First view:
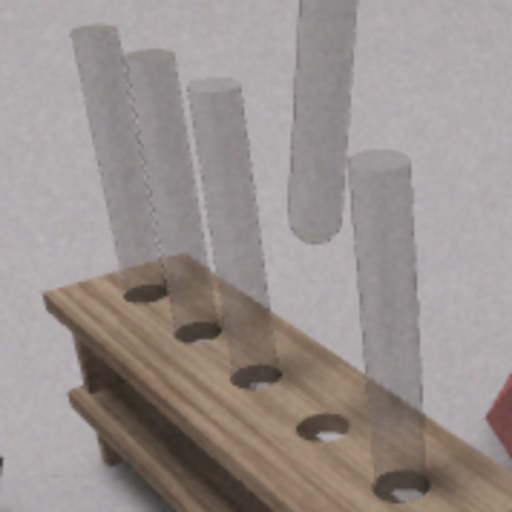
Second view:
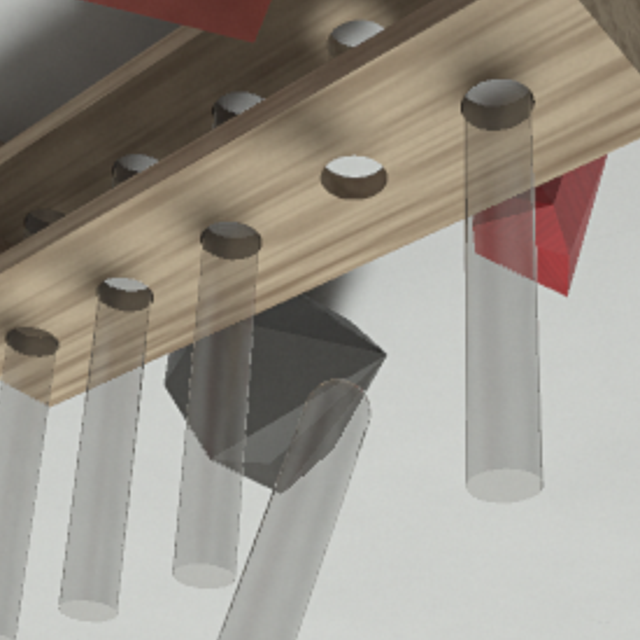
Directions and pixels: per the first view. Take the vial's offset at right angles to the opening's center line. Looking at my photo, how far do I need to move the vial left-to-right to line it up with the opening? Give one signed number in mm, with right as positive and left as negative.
-1.6 mm
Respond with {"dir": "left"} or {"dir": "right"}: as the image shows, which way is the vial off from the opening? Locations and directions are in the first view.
{"dir": "right"}
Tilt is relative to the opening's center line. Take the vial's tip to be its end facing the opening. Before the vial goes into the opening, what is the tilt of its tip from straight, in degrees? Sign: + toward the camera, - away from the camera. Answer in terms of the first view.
+13°
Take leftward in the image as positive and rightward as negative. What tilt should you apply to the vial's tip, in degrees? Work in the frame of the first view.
-9°
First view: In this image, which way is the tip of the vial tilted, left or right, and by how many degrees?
Left, 9 degrees
